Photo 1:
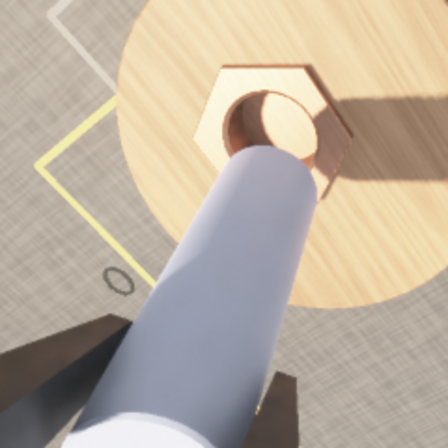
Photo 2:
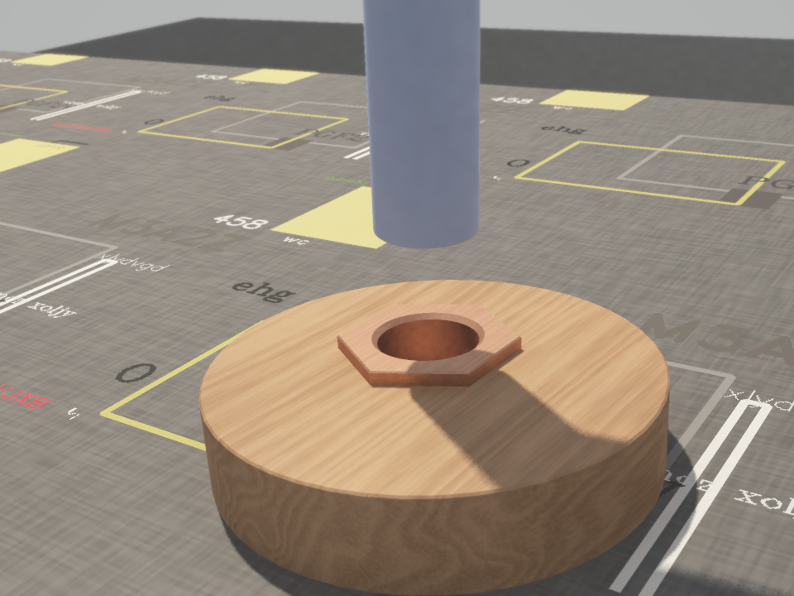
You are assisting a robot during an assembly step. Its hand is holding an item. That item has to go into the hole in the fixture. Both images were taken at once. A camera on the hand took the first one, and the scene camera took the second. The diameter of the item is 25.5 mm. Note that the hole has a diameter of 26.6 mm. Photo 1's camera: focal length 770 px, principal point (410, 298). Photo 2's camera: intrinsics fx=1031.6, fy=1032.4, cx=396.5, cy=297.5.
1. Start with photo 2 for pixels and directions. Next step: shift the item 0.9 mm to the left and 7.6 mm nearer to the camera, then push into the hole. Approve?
Not yet. That move goes the wrong way. Swing the item's back end 4° further from the camera, pivoting on its tip. Move the item 0.9 mm to the left and 7.6 mm further from the camera. Then slide it straight in.
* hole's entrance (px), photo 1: (270, 139)
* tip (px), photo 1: (268, 192)
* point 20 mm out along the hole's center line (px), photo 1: (252, 165)
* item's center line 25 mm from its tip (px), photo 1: (249, 237)
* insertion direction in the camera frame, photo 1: [0.10, -0.53, 0.84]
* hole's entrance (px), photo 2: (427, 335)
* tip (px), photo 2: (426, 226)
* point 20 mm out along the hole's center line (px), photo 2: (424, 263)
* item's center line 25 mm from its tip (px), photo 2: (423, 126)
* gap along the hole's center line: 32.3 mm
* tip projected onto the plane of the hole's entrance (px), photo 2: (432, 348)
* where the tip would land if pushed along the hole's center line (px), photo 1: (296, 146)
